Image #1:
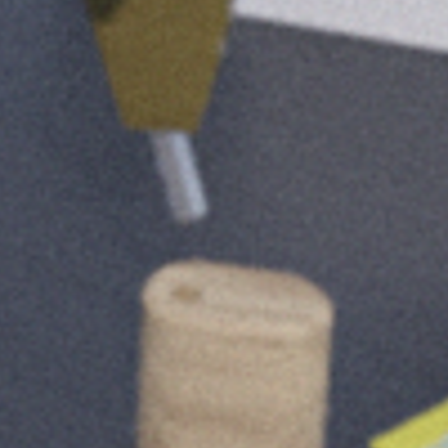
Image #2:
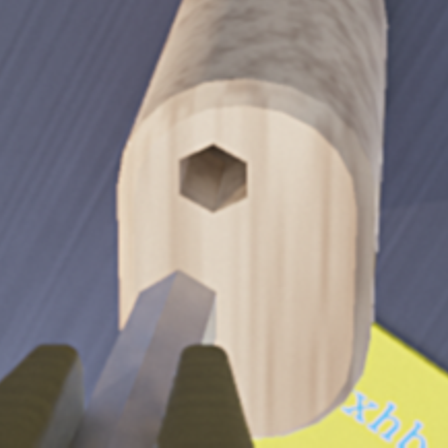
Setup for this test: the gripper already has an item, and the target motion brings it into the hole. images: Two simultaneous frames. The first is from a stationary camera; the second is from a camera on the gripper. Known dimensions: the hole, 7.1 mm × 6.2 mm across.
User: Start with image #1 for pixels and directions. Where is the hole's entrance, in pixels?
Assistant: (185,293)
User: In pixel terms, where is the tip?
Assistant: (189,214)
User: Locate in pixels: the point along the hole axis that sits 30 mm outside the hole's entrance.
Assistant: (192,161)
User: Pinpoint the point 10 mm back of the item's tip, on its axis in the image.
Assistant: (176,169)
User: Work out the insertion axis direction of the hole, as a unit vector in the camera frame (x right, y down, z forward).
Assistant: [-0.03, 0.94, 0.34]
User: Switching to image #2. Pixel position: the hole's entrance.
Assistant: (213,178)
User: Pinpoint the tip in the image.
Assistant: (178,312)
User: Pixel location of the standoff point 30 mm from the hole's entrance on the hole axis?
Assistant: (145,431)
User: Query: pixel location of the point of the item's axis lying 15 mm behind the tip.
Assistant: (148,397)
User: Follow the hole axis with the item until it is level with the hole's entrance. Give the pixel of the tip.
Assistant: (214,178)
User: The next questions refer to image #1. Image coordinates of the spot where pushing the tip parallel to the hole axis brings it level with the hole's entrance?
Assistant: (185,293)
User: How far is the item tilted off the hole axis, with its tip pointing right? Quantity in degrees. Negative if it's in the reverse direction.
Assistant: 17
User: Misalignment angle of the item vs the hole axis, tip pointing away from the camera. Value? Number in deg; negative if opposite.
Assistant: -5
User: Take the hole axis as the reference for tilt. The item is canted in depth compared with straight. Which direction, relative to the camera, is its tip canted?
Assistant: Toward the camera
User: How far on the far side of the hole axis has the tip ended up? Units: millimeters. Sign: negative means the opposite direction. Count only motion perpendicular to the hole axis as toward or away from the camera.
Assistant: 0.1
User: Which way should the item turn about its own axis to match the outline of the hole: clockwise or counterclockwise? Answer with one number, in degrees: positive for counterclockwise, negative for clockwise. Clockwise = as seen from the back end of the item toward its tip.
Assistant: -1
